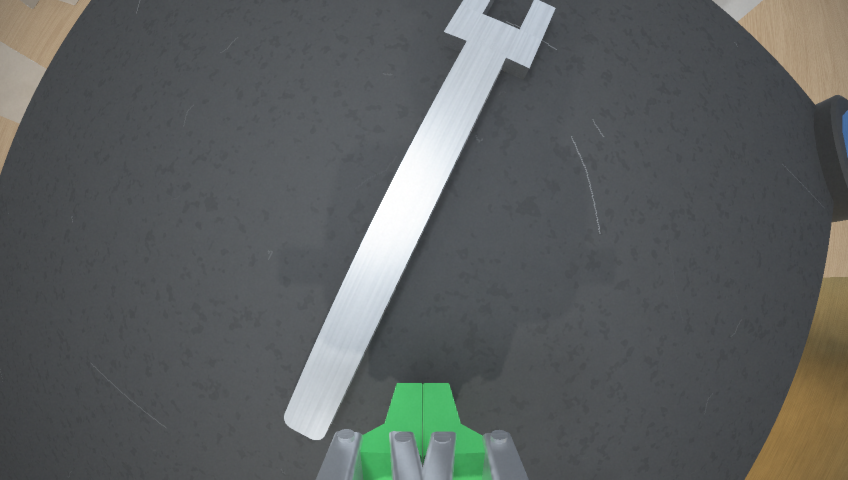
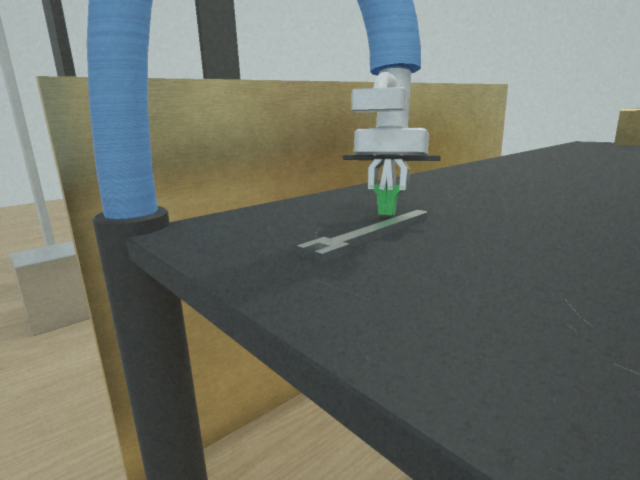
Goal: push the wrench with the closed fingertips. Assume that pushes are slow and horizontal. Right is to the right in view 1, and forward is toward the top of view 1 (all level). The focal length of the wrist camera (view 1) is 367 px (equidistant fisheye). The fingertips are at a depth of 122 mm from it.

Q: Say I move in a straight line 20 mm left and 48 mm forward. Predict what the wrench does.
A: It slides, and turns clockwise by about 15° (seen from above).
